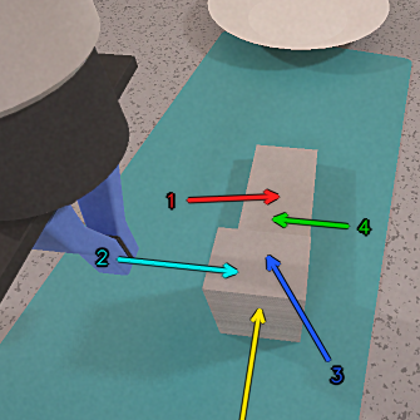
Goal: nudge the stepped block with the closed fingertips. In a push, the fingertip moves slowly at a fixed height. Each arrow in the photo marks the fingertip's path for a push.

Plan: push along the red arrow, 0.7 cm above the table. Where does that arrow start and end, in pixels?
From [189, 200] to [276, 196]

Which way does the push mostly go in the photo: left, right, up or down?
right

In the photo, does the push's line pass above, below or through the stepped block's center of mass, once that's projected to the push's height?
Above it

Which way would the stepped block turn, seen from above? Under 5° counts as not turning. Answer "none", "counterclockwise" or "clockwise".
clockwise
